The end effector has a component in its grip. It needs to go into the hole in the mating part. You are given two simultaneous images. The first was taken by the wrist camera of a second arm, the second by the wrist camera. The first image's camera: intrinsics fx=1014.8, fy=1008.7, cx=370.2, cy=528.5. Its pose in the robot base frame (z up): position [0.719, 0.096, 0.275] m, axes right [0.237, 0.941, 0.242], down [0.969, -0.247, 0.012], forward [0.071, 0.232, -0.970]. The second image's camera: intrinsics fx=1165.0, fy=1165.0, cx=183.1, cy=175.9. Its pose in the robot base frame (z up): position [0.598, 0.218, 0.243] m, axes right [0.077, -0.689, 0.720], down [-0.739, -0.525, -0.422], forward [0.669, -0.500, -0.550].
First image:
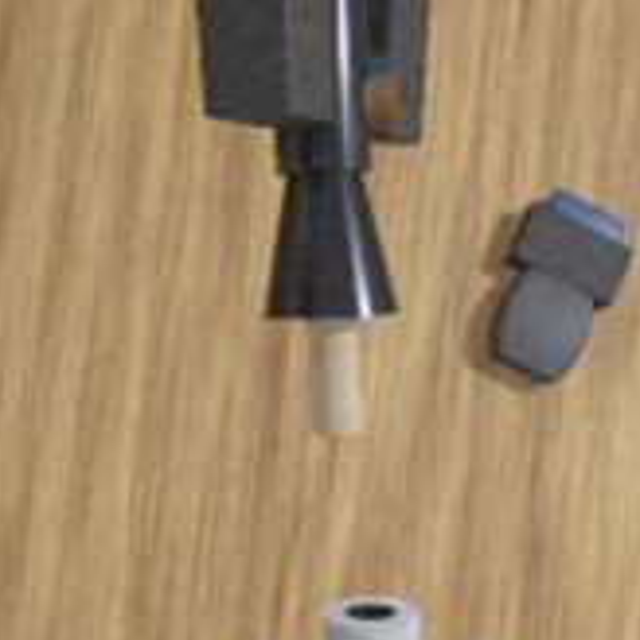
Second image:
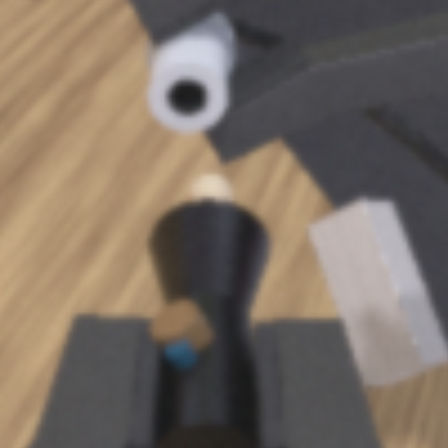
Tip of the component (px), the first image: [337, 432]
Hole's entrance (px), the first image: [370, 611]
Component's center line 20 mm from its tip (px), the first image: [329, 273]
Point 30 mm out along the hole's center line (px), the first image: [370, 395]
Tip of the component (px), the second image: [210, 190]
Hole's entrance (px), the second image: [187, 97]
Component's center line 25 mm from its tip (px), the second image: [208, 294]
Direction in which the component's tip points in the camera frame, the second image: [0.03, -0.55, 0.83]
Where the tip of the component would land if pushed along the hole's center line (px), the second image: [211, 112]
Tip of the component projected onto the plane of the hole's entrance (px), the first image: [338, 617]
